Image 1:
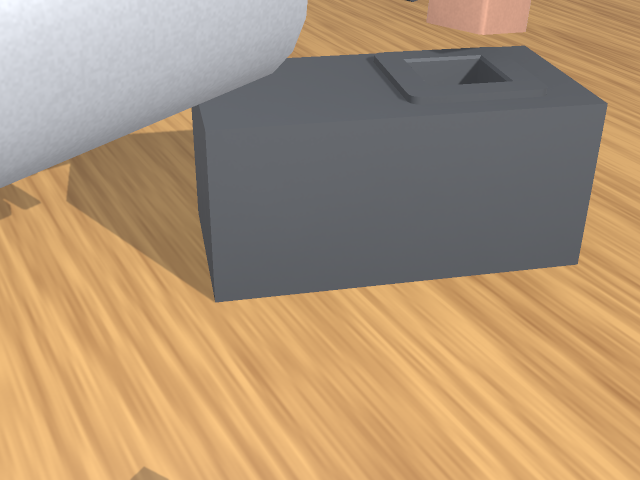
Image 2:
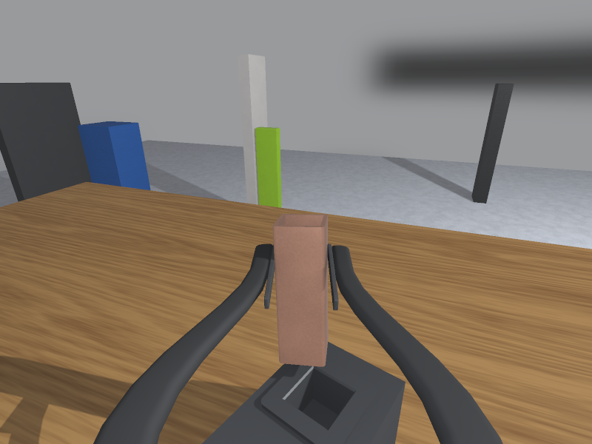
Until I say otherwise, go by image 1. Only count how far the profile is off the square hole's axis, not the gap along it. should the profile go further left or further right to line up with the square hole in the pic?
further left
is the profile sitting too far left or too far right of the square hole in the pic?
too far right
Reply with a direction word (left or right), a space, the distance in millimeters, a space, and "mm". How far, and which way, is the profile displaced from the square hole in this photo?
right 4 mm
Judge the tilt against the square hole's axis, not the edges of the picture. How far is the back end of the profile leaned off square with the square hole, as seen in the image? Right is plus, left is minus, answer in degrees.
3°
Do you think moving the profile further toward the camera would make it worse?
No
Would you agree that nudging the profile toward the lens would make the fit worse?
No
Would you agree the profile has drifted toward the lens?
No
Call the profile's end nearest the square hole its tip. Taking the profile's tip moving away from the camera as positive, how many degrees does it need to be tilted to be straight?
8°
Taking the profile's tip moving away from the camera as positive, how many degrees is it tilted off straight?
-8°
